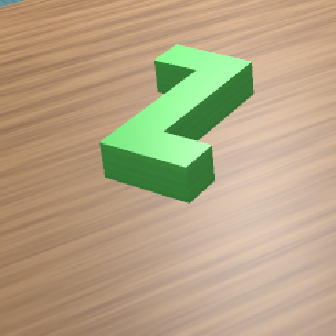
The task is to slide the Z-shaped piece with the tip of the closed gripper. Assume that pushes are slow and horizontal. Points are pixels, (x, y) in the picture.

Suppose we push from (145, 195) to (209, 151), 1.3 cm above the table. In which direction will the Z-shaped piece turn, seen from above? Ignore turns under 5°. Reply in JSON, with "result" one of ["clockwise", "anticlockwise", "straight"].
{"result": "anticlockwise"}
